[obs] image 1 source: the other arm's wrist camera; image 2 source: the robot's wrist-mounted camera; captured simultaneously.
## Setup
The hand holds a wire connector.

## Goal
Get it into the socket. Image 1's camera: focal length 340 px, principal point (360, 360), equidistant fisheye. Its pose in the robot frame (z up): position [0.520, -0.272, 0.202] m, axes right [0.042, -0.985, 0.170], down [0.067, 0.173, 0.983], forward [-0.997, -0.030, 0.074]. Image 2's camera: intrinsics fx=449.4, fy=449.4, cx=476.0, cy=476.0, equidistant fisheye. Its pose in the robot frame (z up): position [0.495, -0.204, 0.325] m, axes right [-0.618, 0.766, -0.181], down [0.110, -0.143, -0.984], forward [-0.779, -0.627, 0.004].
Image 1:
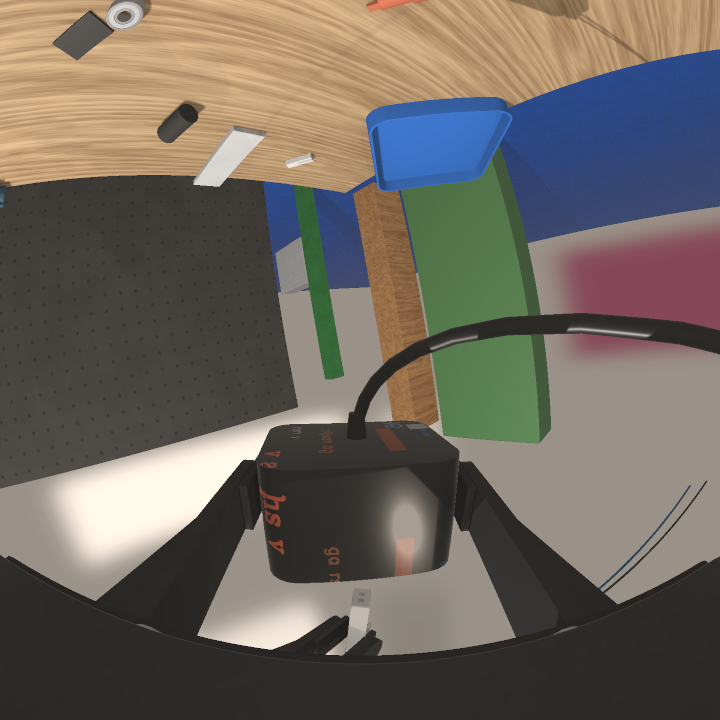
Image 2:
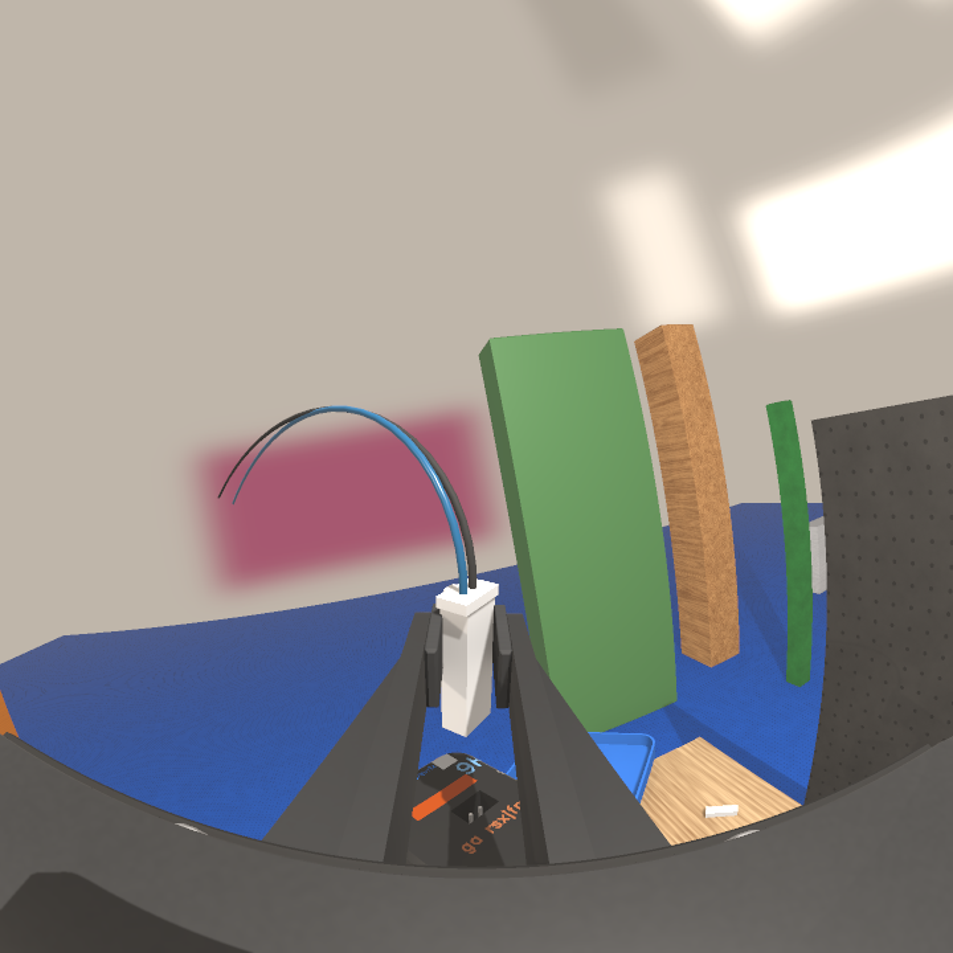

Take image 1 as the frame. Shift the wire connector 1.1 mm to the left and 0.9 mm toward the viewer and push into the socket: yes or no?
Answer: No. Tilt the wire connector's back end 5° to the right, pivoting on its tip. Roll it 12° clockwise, as seen from its back end. Then make that move, and guide it straight in.
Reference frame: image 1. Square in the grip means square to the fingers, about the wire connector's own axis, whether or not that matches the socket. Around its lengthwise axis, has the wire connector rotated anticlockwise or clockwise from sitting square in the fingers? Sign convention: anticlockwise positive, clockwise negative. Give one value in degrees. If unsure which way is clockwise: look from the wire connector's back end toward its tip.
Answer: -32
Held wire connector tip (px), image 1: (361, 597)
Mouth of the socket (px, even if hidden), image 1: (357, 536)
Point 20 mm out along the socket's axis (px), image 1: (357, 588)
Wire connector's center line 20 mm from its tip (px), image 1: (356, 636)
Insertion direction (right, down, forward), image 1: [0.00, -1.00, -0.07]
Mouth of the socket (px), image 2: (474, 806)
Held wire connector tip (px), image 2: (466, 721)
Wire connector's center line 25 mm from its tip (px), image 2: (468, 611)
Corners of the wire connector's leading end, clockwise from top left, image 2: (442, 728), (467, 705), (490, 714), (466, 738)
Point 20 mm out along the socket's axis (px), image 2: (469, 742)
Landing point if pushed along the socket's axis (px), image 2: (473, 802)
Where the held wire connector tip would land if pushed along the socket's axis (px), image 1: (361, 534)
